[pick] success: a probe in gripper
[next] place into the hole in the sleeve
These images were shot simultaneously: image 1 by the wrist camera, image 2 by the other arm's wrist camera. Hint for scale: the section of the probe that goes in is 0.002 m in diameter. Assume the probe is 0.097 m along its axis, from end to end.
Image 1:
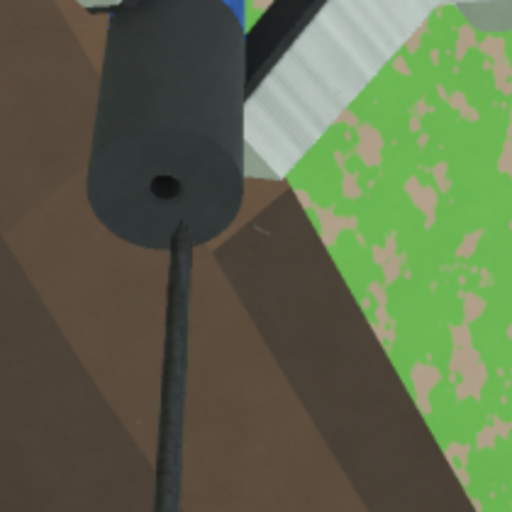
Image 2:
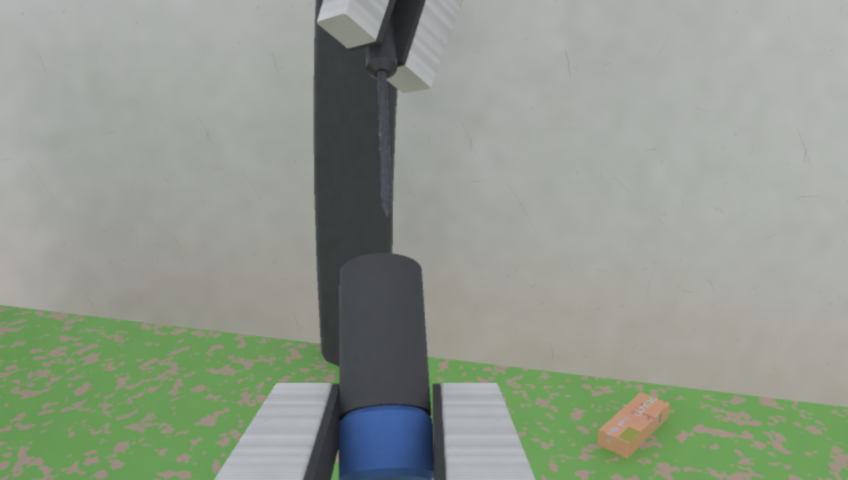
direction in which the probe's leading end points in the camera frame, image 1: [-0.03, -0.62, 0.78]
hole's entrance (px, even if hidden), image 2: [381, 272]
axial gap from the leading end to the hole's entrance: 9.4 mm
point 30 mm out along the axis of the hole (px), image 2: [377, 143]
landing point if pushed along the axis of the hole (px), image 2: [389, 262]
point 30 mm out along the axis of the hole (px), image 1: [148, 416]

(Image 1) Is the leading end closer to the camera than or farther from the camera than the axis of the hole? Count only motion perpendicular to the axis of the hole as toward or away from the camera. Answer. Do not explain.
closer
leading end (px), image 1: [183, 220]
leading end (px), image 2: [387, 217]
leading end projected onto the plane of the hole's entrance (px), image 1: [186, 158]
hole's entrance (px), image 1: [165, 189]

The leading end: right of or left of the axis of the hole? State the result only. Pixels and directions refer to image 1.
right

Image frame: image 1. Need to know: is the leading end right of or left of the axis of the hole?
right
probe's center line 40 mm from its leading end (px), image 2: [381, 60]
